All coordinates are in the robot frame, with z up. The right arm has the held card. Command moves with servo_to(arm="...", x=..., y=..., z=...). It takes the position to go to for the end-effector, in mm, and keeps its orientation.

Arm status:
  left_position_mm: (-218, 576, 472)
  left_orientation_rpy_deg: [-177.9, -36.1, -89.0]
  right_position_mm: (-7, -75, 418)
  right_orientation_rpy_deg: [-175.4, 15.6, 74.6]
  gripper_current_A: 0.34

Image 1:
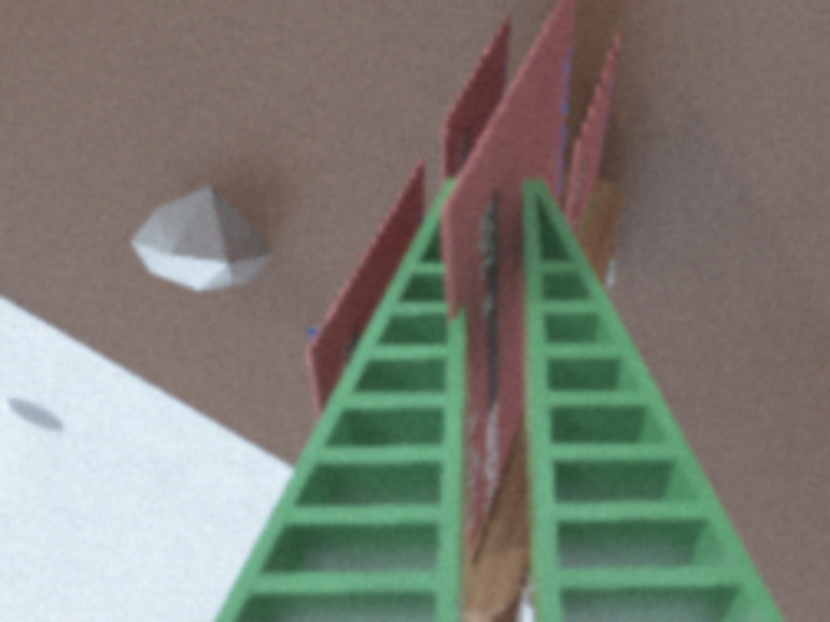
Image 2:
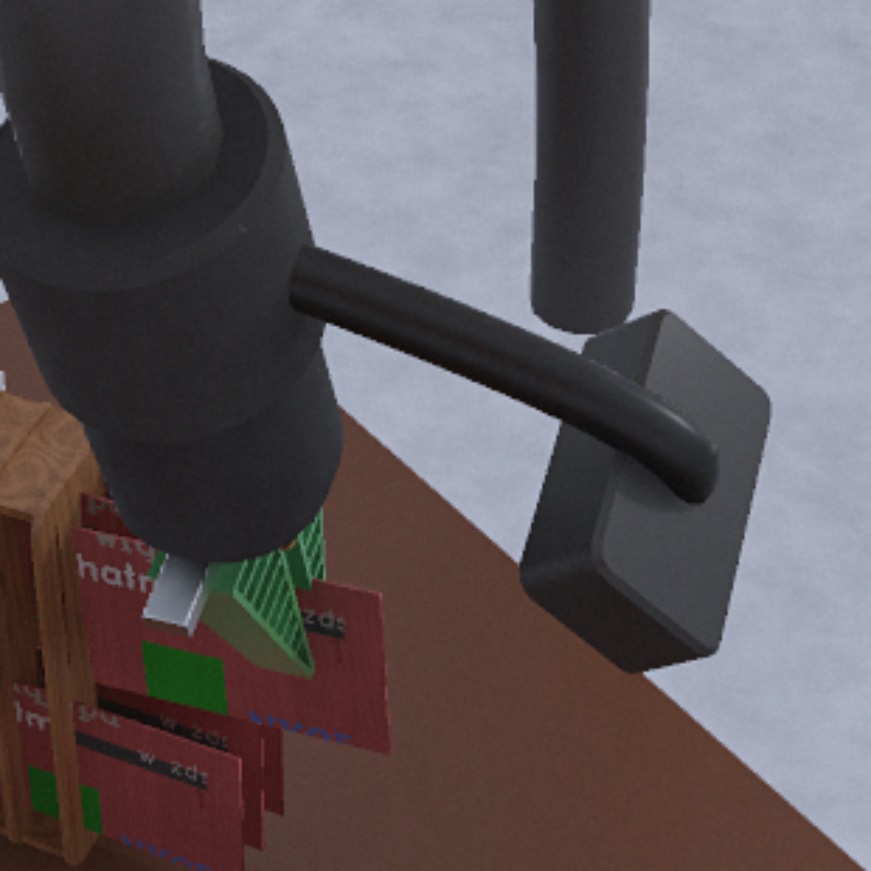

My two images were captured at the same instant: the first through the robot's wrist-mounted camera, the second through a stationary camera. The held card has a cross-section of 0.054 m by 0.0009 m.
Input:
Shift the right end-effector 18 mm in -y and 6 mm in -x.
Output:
servo_to(arm="right", x=-13, y=-93, z=418)
